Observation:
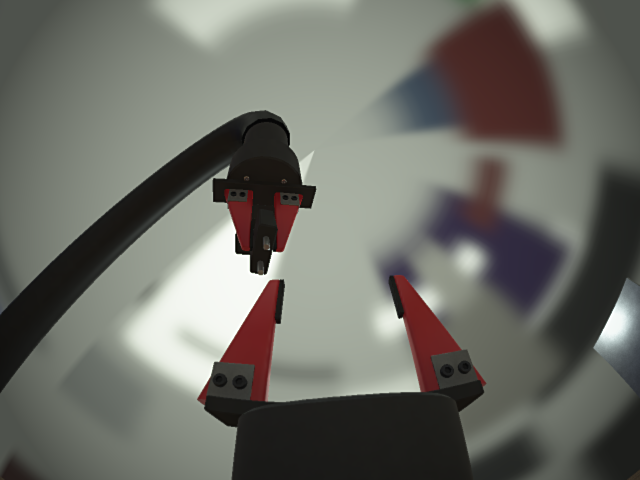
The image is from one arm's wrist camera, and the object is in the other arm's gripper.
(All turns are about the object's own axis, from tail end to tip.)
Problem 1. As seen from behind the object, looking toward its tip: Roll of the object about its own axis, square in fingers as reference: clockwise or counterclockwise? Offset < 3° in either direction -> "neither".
counterclockwise
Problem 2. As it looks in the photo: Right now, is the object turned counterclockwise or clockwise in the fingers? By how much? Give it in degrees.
8° clockwise
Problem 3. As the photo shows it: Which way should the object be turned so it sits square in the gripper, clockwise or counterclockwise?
counterclockwise
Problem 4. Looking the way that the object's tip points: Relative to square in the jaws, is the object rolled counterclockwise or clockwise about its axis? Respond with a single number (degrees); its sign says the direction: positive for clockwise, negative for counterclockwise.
-8
